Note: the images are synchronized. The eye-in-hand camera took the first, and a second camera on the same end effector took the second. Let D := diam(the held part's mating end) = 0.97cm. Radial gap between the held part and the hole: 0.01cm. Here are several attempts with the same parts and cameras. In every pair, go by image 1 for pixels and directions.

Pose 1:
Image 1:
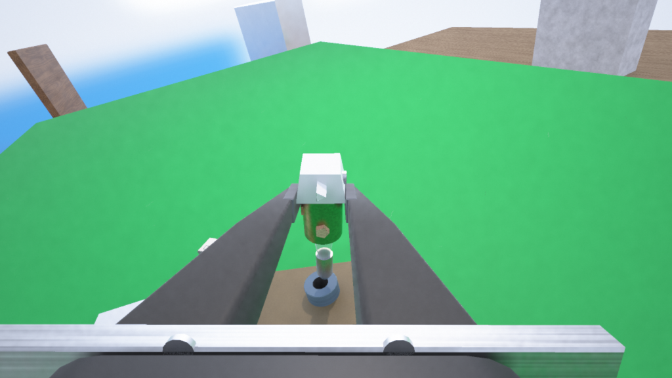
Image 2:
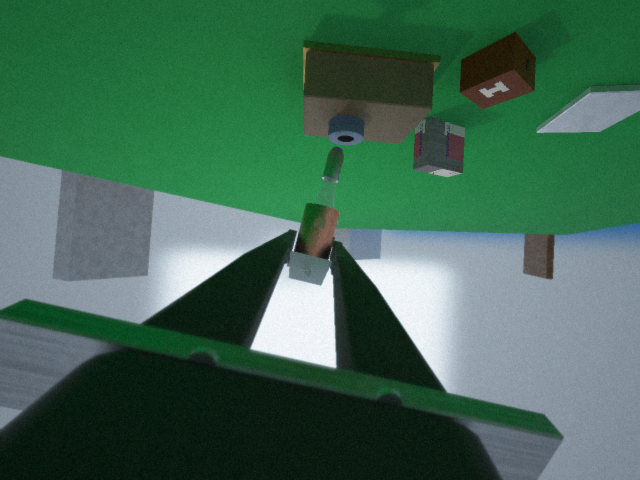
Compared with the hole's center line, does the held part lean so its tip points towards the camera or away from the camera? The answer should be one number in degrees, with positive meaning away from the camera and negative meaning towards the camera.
5
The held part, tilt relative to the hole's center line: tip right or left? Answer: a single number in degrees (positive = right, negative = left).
-10
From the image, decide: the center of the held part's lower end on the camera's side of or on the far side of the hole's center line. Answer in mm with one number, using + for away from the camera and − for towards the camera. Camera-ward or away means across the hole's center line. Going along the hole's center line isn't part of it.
-2.2
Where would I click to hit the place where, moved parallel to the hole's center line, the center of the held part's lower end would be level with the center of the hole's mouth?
[327, 283]
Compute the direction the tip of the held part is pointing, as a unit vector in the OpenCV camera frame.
[0.00, 0.81, 0.58]

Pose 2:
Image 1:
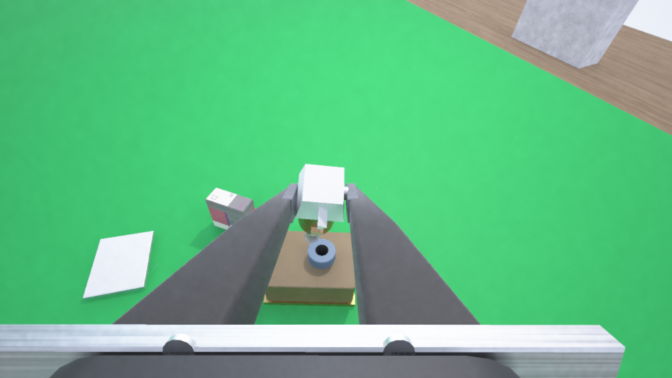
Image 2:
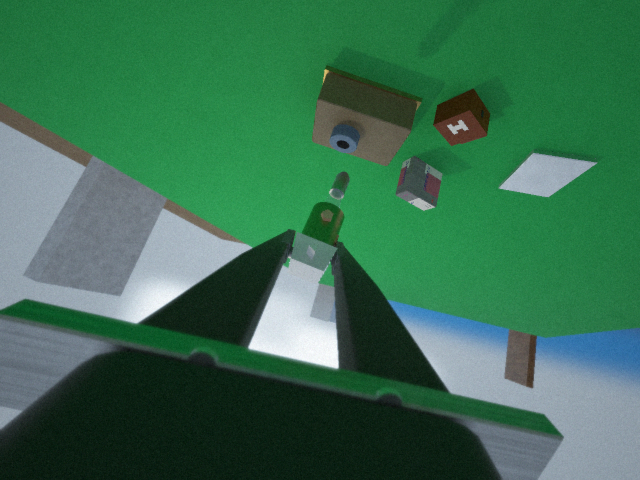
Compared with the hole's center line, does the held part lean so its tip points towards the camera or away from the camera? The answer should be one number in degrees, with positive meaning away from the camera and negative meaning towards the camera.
17
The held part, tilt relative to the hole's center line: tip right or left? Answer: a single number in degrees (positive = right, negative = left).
-5
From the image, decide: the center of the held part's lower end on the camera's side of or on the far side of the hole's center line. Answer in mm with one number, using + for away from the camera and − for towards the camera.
-9.2
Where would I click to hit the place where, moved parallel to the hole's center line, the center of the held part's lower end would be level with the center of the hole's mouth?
[311, 260]
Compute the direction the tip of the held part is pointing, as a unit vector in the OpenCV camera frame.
[-0.14, 0.44, 0.89]
